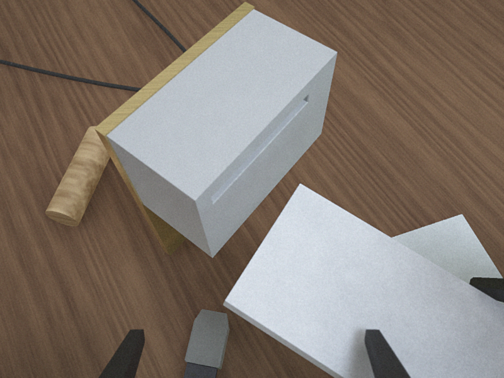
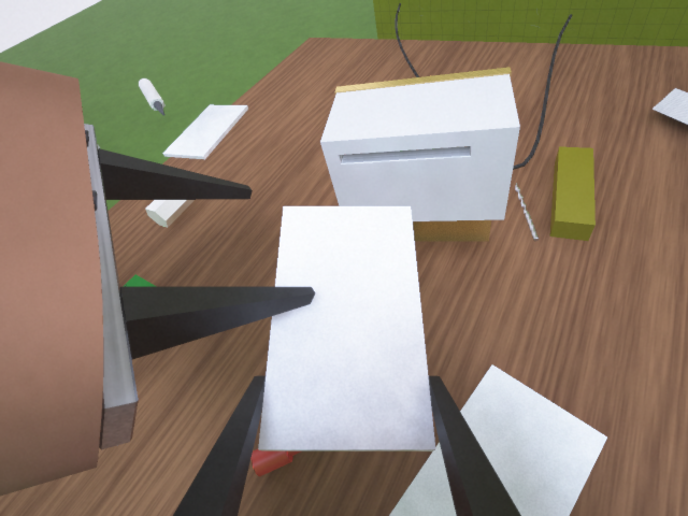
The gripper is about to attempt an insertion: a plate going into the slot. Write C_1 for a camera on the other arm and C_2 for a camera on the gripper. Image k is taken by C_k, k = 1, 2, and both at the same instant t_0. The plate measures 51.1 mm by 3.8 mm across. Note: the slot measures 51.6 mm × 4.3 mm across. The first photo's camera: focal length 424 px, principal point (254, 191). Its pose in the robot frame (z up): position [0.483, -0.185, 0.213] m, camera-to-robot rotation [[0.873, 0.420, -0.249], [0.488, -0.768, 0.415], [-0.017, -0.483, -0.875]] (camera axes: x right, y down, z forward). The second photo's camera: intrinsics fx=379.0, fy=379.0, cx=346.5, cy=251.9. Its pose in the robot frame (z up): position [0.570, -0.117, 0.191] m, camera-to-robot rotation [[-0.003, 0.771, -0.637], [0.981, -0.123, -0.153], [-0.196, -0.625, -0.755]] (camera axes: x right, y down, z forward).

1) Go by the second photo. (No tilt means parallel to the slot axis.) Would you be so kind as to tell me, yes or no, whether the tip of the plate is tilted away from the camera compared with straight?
No

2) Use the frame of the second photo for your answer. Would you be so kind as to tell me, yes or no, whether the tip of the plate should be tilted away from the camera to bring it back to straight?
Yes

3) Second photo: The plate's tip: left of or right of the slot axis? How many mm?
18 mm left

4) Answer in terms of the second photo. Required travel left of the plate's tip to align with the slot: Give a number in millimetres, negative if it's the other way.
-18

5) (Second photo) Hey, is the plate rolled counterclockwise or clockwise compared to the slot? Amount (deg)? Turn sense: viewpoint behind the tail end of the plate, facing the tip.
12° clockwise

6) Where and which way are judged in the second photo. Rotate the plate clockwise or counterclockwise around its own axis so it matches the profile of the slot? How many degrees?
12° counterclockwise

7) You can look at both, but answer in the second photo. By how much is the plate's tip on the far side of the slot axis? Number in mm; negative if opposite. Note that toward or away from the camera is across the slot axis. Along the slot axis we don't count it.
+17

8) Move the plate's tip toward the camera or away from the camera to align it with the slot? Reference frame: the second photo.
Toward

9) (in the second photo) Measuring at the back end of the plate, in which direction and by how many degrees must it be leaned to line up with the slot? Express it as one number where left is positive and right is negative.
+10°

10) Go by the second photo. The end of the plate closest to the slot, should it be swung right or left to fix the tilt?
It should be swung right.
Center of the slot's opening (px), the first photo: (263, 145)
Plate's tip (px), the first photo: (265, 238)
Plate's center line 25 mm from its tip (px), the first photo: (332, 280)
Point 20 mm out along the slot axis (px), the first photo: (313, 177)
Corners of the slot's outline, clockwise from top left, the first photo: (308, 94), (307, 102), (213, 203), (211, 197)
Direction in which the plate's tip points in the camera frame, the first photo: [-0.85, -0.52, 0.11]
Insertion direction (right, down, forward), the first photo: [-0.78, -0.54, 0.31]
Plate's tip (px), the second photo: (347, 208)
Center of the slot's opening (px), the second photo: (402, 155)
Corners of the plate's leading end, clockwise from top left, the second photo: (283, 205), (410, 205), (409, 211), (284, 211)
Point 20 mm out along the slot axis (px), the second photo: (398, 189)
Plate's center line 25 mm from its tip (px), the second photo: (347, 262)
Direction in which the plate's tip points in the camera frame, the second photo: [0.00, -0.87, 0.50]
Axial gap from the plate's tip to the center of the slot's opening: 18 mm
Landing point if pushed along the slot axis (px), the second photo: (353, 179)
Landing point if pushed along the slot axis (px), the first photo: (223, 208)

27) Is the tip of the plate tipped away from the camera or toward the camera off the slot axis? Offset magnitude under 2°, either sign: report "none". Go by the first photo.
Toward

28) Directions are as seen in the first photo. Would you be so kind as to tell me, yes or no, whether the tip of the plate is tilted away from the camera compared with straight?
No
